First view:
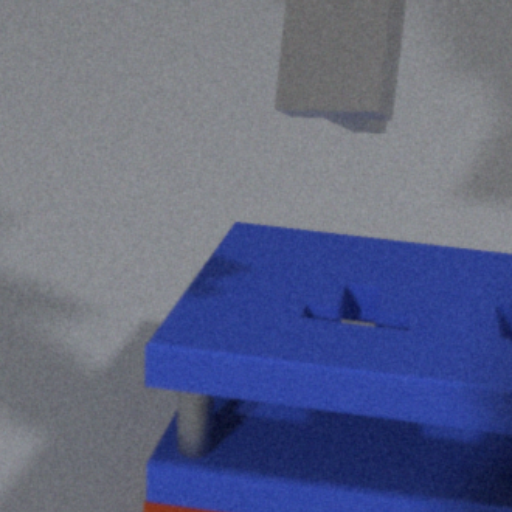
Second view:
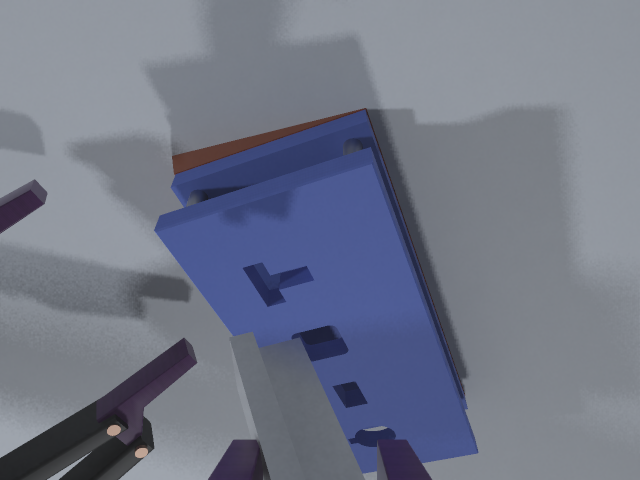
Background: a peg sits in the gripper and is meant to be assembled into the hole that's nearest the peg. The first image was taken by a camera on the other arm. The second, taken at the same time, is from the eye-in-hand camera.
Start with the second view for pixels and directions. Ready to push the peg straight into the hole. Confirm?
No. Tilt the peg's rear end 18.3 degrees left and 10.2 degrees to the far side, pivoting on its tip. Twist it 20.7 degrees counterclockwise, as seen from its rear end. Move the peg 2.1 mm right and 3.4 mm to the far side. Then guide it straight in.
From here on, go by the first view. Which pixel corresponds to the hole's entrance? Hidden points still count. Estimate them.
(358, 303)
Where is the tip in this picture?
(348, 122)
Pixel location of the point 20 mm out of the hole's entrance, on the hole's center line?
(372, 171)
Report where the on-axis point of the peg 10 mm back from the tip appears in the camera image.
(357, 47)
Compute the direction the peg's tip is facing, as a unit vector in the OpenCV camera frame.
[-0.11, 0.99, 0.11]
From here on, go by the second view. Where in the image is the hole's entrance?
(282, 280)
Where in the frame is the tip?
(267, 354)
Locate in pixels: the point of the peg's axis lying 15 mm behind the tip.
(286, 407)
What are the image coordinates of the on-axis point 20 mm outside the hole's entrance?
(277, 341)
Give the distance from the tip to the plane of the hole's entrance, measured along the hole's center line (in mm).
26.4
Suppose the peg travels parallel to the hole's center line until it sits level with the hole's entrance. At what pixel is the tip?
(275, 270)
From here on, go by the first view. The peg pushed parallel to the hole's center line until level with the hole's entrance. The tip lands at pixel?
(332, 301)
